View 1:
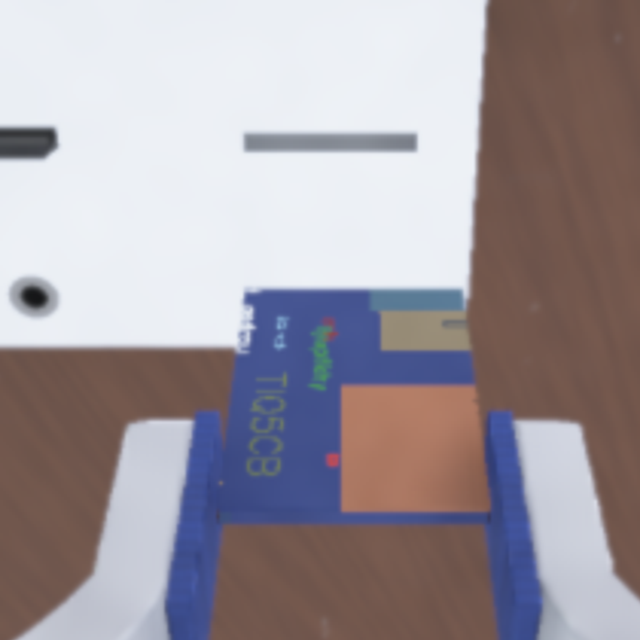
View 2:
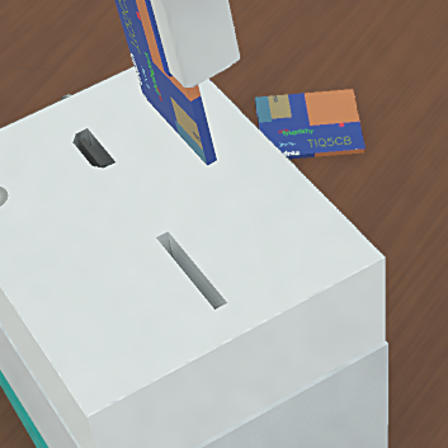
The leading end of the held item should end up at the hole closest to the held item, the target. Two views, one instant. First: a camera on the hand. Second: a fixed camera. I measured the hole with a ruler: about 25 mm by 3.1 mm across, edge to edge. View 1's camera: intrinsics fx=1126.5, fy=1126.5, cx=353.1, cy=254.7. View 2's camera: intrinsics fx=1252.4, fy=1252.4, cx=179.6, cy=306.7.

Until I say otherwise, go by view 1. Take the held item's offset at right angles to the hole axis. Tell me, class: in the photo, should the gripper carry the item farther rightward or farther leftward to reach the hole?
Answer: It should carry it farther leftward.

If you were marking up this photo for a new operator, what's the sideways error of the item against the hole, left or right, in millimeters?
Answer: Right, 3.2 mm

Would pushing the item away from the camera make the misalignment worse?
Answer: No

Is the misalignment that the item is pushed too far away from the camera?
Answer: No

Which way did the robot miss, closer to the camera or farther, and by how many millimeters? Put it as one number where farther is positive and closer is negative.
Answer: -1.4 mm

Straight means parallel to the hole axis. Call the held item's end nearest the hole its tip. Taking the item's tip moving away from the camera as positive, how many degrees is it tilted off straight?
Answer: -5°

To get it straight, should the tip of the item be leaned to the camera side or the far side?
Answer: Lean it 5° to the far side.
